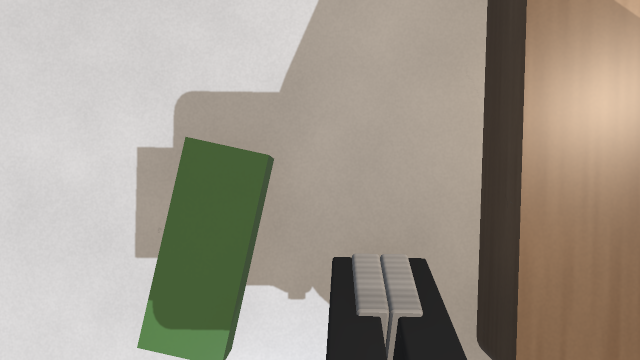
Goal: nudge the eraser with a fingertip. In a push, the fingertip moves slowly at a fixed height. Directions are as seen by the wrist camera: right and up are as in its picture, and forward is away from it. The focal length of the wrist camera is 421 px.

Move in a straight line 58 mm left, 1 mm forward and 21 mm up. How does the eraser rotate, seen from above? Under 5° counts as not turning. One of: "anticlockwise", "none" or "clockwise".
anticlockwise
